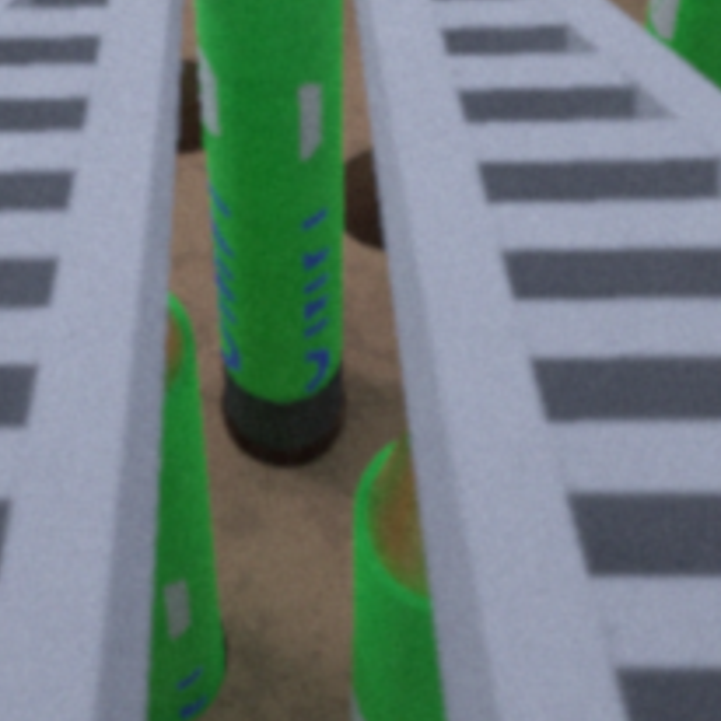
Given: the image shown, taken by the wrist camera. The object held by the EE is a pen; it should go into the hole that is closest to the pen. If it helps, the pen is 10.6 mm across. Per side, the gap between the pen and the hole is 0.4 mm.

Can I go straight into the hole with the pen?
Yes. It's lined up and straight, so push it straight in.
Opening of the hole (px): x=283, y=404
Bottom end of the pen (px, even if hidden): x=283, y=394
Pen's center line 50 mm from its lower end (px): x=270, y=51
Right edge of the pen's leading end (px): x=331, y=394
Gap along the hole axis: 1.1 mm
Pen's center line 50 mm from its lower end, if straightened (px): x=270, y=51
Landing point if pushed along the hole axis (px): x=283, y=401
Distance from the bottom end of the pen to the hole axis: 0.3 mm
